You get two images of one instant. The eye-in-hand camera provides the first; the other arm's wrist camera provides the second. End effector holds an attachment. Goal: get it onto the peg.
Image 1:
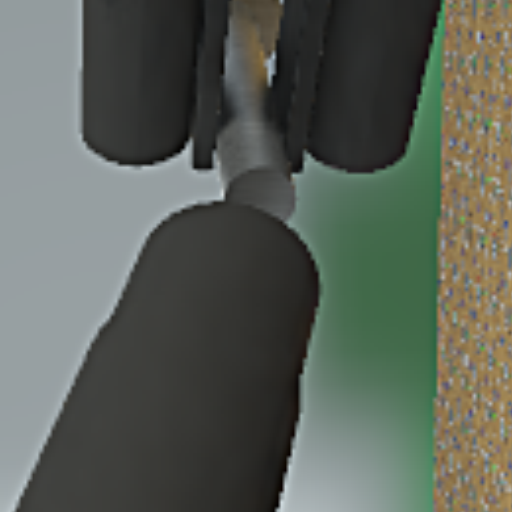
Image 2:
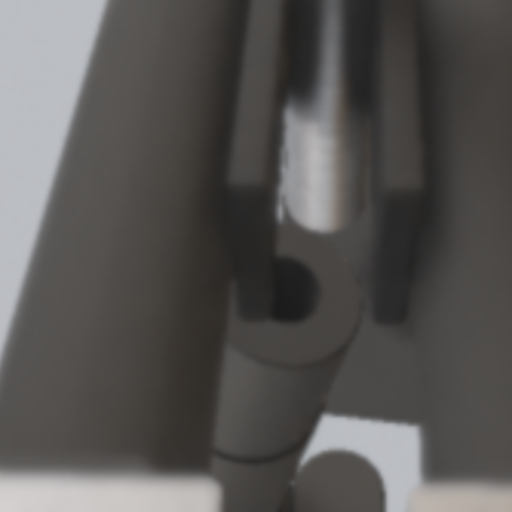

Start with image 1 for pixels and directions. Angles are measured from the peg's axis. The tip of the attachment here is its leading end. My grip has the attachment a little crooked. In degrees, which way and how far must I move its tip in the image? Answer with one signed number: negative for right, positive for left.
14°

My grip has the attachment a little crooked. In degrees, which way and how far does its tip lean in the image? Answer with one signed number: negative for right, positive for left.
-14°

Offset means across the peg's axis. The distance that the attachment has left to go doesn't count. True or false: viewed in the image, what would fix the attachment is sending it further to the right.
True
